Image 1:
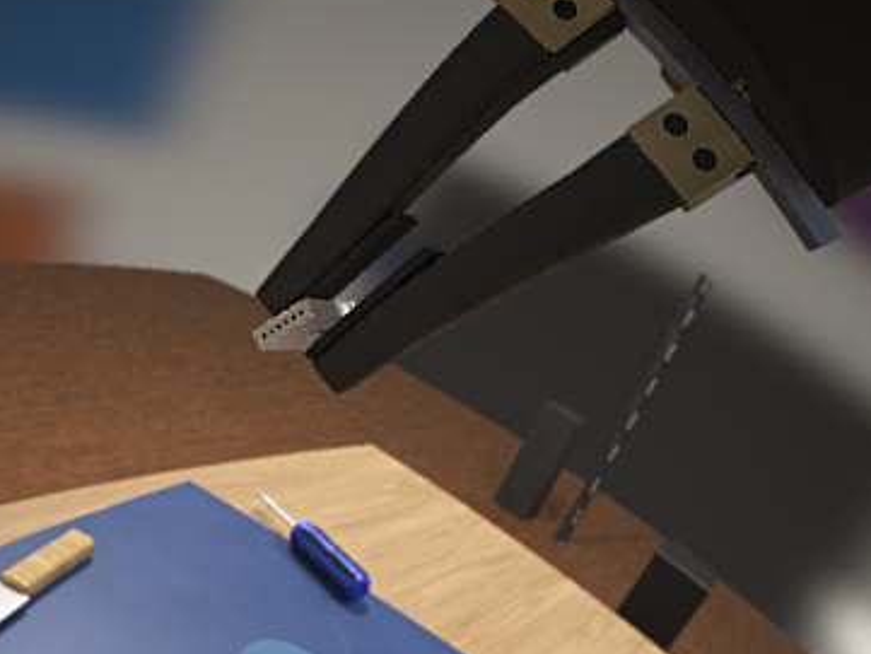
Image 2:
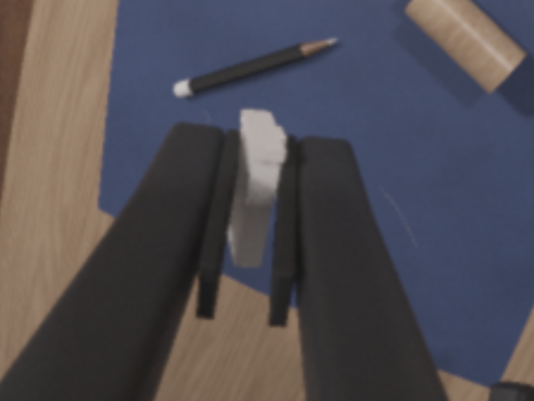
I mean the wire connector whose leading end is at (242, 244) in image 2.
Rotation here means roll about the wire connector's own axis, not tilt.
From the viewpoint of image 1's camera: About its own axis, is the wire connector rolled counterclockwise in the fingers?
no

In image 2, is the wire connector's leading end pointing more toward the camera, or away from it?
away
